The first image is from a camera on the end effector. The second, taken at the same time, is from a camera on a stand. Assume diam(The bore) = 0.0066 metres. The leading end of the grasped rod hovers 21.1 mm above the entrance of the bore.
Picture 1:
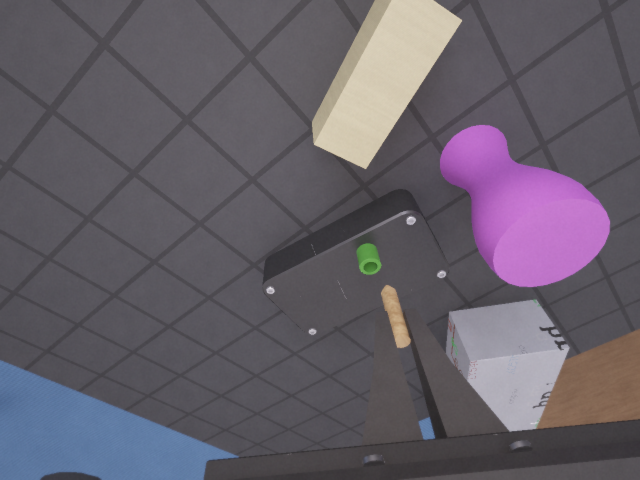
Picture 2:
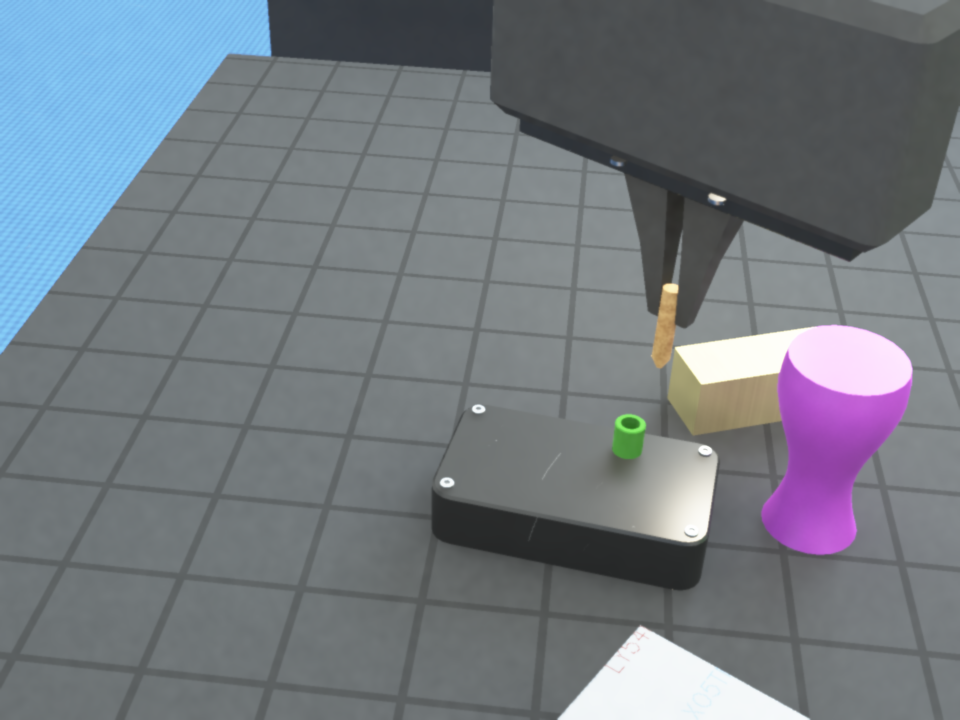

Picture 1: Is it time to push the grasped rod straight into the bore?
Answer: No. Tilt the grasped rod's tail end 5° away from the camera, pivoting on its tip. Shift the grasped rod 0.0048 m left and 0.0068 m away from the camera. Then slide it straight in.
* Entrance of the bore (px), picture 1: (370, 267)
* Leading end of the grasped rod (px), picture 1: (387, 287)
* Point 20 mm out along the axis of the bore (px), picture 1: (378, 298)
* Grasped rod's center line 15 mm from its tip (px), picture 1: (394, 313)
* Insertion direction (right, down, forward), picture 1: [-0.06, -0.61, 0.79]
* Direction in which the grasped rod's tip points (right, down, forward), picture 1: [-0.03, -0.54, 0.84]
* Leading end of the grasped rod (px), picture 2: (659, 366)
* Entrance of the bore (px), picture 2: (630, 423)
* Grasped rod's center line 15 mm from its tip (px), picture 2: (666, 326)
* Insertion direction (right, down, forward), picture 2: [-0.03, 0.82, 0.58]
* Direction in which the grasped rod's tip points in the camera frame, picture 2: [-0.07, 0.85, 0.52]
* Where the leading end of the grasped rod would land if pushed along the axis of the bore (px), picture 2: (652, 417)
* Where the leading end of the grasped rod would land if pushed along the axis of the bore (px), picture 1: (378, 254)
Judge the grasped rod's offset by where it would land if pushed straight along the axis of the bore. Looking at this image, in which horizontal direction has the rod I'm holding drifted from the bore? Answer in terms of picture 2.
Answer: To the right.
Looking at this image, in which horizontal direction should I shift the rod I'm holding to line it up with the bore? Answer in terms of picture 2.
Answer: To the left.
